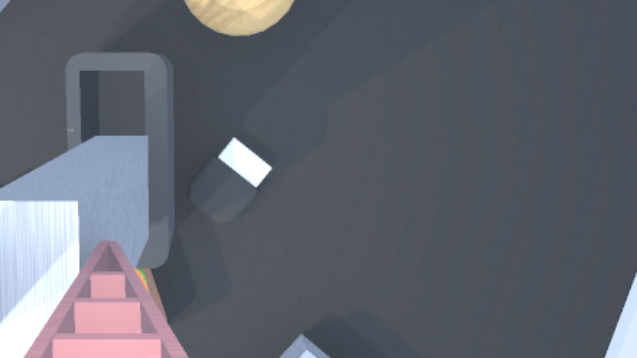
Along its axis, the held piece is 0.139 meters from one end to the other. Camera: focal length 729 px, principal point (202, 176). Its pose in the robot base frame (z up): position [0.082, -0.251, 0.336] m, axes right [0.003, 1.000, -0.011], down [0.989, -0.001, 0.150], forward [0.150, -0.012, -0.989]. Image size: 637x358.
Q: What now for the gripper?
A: Shift the held piece 4 mm left and 22 mm up in the image. Then push it straight in.

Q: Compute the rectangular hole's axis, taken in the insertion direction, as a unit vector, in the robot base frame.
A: [0.00, 0.00, -1.00]

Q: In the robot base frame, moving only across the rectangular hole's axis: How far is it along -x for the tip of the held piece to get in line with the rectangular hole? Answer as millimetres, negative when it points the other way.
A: 22

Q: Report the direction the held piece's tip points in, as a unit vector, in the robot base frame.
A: [0.00, 0.01, -1.00]

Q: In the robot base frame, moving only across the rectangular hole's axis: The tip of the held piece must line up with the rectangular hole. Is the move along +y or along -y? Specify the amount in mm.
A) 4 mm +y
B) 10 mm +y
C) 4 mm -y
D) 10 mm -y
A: C
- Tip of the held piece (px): (122, 186)
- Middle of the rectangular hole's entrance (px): (113, 128)
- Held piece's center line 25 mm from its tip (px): (113, 197)
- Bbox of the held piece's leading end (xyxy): [96, 135, 148, 236]
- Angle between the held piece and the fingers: 1 degree
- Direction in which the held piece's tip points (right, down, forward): [0.03, -0.15, 0.99]

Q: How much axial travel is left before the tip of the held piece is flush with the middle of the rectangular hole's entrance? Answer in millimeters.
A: Can't tell exactly when looking along the axis: roughly 0 to 26 mm. A side view would settle it.
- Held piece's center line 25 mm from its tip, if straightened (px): (114, 198)
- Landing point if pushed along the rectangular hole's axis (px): (124, 184)
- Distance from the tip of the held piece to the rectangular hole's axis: 23 mm
